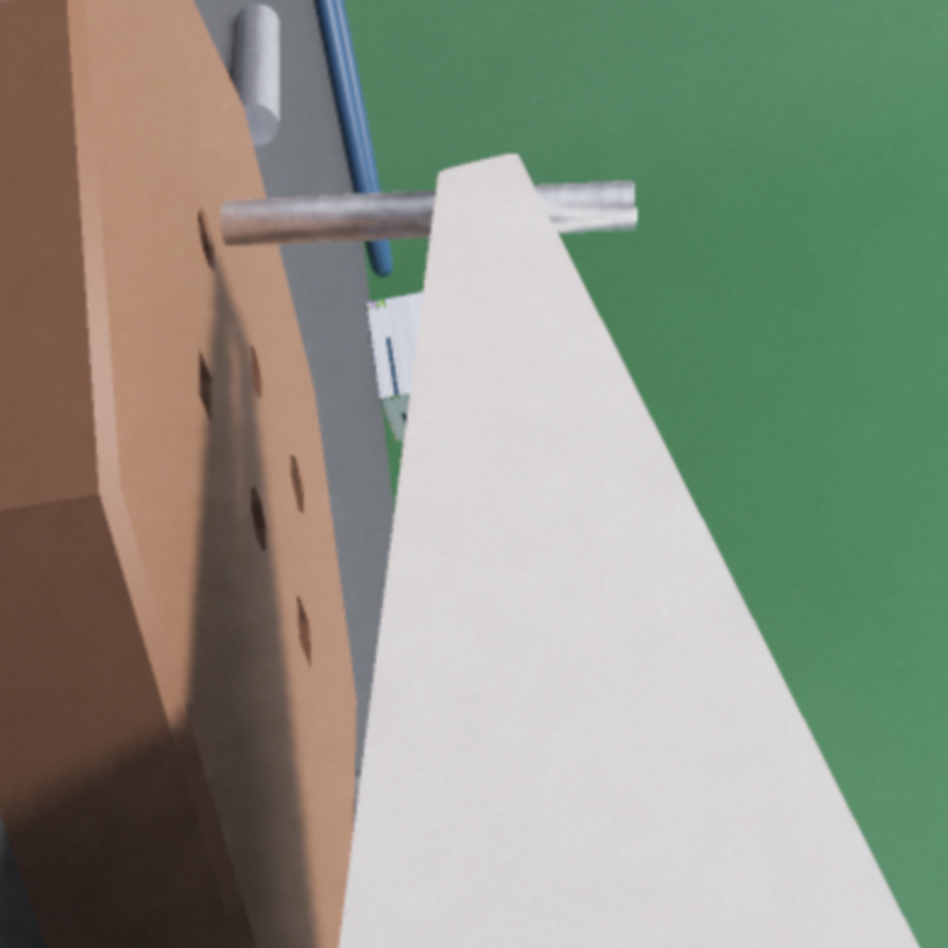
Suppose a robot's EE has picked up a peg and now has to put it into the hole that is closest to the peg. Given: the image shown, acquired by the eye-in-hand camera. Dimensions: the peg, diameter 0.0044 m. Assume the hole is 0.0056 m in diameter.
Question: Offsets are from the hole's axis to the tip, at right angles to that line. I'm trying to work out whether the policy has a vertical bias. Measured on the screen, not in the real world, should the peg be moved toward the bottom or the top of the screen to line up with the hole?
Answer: Bottom

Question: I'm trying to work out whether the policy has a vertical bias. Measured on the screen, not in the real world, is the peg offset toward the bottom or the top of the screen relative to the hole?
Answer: Top

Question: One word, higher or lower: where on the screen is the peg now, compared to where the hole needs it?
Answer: higher

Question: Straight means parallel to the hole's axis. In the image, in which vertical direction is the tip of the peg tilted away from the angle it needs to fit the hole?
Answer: Up

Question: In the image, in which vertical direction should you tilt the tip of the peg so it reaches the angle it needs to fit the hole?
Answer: Down

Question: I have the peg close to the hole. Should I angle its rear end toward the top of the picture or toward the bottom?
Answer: Top

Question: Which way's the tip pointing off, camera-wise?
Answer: Away from the camera.
